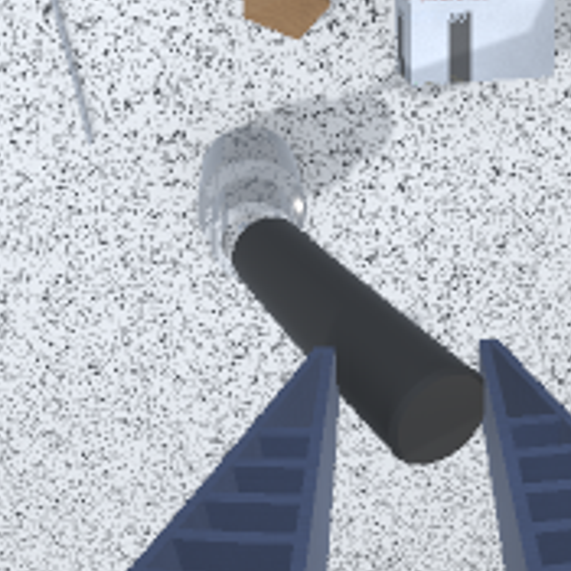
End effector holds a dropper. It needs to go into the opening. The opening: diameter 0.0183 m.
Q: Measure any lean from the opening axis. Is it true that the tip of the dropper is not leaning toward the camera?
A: Yes

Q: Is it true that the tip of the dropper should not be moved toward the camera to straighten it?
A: No

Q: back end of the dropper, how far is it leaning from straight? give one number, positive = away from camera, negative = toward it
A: -2.6°

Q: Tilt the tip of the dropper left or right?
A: Right

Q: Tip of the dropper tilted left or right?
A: Left

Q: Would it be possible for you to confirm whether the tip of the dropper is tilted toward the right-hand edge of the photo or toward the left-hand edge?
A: It is tilted toward the left-hand edge.

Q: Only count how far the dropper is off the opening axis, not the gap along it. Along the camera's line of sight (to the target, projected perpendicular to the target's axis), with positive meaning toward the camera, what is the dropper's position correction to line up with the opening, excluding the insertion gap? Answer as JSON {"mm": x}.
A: {"mm": -10.3}

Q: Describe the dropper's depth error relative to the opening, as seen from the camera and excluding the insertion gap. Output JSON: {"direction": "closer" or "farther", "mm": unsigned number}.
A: {"direction": "closer", "mm": 10.3}

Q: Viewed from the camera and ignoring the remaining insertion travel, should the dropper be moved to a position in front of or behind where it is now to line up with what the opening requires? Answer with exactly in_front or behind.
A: behind

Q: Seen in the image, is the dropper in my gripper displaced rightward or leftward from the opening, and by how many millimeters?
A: Leftward, 2.9 mm
